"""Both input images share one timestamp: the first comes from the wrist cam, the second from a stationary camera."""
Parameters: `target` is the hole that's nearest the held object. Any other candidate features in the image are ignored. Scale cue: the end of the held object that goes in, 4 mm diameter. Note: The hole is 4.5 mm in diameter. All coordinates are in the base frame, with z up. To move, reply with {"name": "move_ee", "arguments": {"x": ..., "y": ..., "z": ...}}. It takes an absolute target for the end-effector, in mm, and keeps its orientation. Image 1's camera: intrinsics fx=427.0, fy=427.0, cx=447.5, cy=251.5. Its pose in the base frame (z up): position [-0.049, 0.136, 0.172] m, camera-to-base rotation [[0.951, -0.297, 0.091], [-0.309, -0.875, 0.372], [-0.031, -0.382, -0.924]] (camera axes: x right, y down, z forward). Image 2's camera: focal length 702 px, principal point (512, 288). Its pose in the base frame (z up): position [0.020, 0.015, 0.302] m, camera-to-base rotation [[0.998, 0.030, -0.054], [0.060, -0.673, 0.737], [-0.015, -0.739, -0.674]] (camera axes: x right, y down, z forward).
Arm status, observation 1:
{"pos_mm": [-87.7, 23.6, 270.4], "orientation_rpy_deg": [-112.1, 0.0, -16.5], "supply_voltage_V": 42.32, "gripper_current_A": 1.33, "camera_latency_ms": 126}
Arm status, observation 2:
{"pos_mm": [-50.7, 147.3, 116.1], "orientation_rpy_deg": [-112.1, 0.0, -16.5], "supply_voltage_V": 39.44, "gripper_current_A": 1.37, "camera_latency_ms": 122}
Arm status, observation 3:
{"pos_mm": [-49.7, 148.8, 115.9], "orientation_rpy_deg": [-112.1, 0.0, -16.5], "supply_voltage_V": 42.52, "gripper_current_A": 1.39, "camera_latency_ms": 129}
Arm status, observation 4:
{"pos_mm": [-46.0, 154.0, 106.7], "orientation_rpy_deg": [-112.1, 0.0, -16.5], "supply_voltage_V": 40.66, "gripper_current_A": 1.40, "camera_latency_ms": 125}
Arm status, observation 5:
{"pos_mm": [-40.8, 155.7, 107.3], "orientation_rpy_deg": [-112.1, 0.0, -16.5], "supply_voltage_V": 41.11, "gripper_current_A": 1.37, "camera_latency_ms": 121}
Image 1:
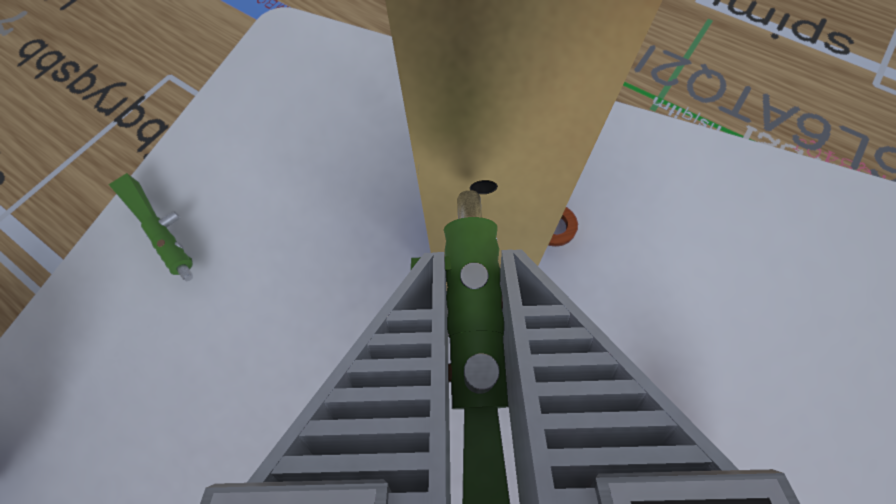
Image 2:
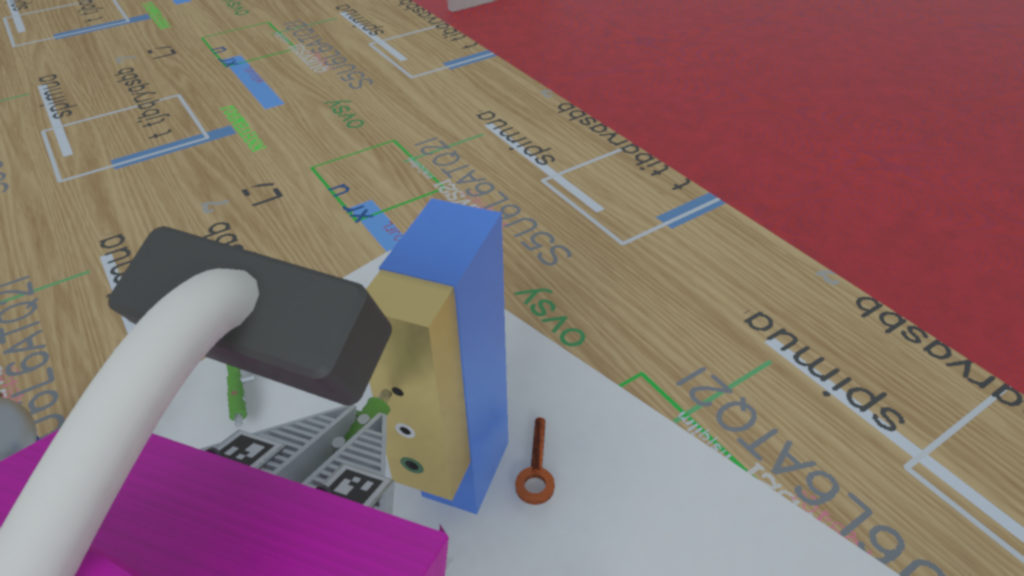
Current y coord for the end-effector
155.7
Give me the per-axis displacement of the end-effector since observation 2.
[9.9, 8.4, -8.8]
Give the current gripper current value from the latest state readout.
1.37 A
